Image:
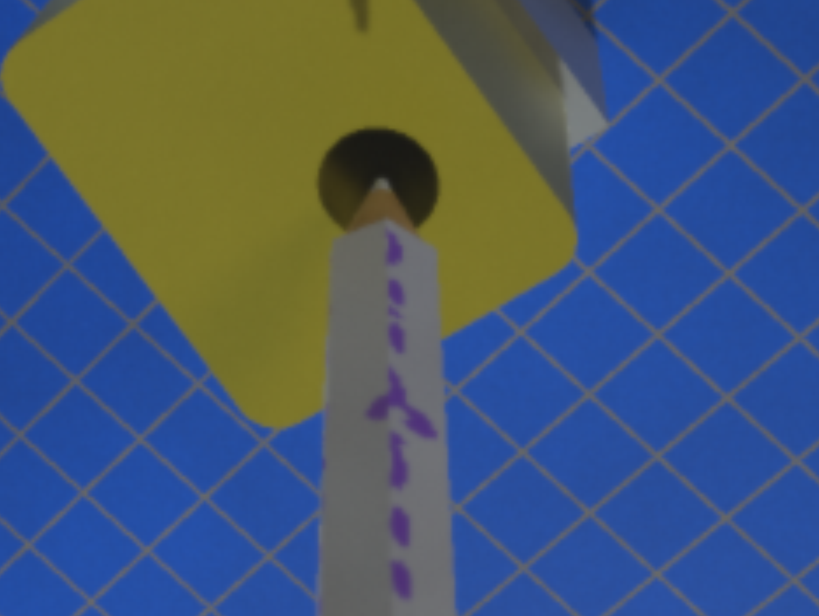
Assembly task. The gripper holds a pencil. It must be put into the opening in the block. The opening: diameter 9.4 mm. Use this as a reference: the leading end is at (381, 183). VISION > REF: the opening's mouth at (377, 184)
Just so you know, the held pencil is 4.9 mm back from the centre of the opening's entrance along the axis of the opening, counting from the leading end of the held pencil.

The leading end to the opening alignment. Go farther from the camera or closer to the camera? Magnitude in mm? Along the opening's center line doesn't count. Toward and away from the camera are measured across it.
farther, 1.8 mm

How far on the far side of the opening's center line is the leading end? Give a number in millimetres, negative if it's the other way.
-1.8

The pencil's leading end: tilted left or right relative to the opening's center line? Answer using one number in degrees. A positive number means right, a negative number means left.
-4.5

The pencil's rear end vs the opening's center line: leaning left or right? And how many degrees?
right, 4.5 degrees

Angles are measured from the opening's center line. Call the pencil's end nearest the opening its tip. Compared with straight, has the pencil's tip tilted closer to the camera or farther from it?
Closer to the camera.

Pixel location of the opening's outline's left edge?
(317, 174)

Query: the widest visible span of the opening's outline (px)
122 px

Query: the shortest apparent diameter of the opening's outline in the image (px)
112 px

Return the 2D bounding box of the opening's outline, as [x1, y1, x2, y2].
[317, 127, 439, 240]

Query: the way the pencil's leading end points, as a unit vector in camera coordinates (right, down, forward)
[0.18, -0.40, 0.90]

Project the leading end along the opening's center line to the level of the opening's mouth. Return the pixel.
(384, 163)

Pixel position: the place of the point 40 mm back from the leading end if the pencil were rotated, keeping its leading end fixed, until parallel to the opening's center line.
(344, 405)

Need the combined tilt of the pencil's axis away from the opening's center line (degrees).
9.0 degrees
